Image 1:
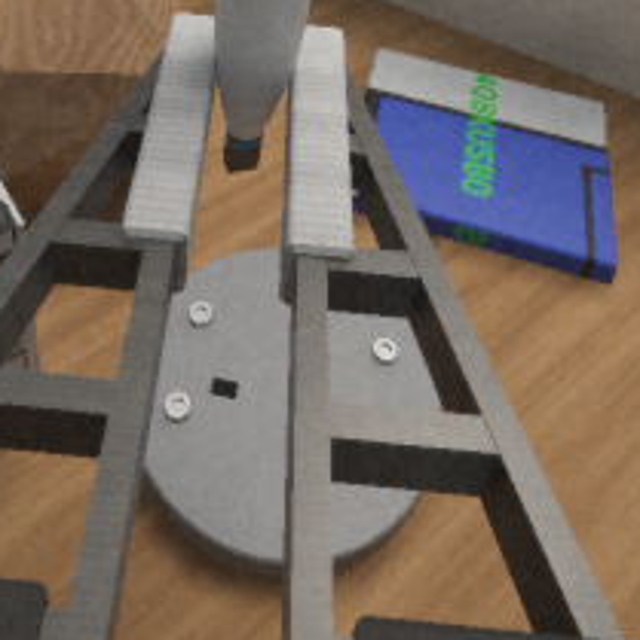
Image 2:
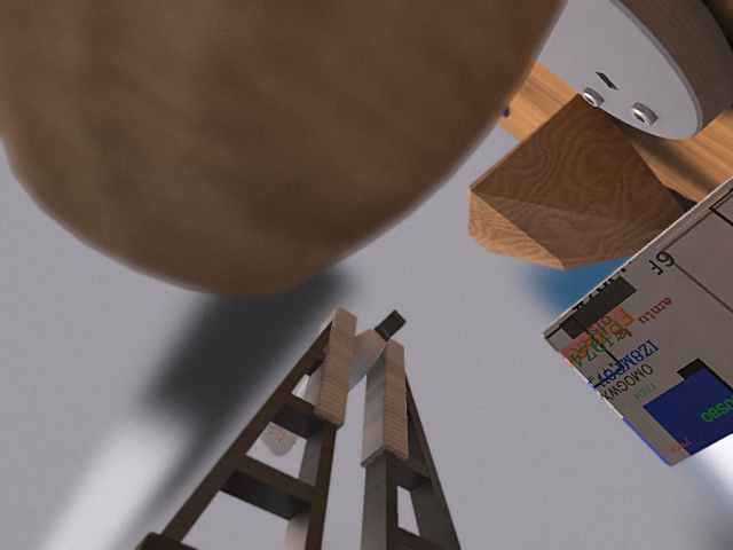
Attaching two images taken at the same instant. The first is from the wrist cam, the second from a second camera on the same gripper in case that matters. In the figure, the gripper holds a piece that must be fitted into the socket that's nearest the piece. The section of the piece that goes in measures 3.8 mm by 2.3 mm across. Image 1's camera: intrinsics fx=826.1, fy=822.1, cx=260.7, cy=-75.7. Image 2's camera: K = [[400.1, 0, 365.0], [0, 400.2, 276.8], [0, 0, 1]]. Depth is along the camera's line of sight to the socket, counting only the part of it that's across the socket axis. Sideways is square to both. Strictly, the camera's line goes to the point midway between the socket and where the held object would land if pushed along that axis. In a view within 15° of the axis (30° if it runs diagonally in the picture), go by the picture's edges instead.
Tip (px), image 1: [240, 164]
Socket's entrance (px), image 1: [224, 388]
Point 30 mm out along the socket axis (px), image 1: [235, 270]
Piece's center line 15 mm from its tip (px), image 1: [253, 67]
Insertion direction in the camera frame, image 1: [-0.08, 0.85, 0.52]
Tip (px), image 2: [399, 317]
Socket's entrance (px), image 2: [606, 80]
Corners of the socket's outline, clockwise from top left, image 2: [594, 71], [603, 73], [619, 90], [609, 87]
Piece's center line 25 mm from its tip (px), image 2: [332, 378]
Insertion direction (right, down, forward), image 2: [0.59, -0.69, -0.42]
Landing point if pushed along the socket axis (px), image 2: [622, 85]
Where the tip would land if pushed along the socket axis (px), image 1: [217, 415]

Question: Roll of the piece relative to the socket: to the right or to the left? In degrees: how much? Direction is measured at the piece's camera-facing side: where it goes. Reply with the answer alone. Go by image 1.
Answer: 28 degrees right

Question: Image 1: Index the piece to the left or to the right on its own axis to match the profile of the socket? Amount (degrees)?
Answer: 28 degrees left

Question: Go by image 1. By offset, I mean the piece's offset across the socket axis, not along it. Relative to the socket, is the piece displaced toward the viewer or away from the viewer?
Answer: Toward the viewer

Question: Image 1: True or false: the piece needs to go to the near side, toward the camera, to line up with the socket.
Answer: False

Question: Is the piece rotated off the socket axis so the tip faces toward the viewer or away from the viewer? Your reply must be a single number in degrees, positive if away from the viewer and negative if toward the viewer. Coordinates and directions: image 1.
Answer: -3

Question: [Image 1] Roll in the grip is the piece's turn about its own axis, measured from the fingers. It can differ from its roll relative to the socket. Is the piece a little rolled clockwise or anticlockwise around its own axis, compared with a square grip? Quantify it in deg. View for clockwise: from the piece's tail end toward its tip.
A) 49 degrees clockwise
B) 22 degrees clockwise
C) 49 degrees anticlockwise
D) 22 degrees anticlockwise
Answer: D

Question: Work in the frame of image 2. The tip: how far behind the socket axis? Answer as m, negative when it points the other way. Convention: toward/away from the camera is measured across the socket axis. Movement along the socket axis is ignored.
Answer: -0.0036

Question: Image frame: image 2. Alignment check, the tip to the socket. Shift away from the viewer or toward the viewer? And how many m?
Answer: 0.0036 m away
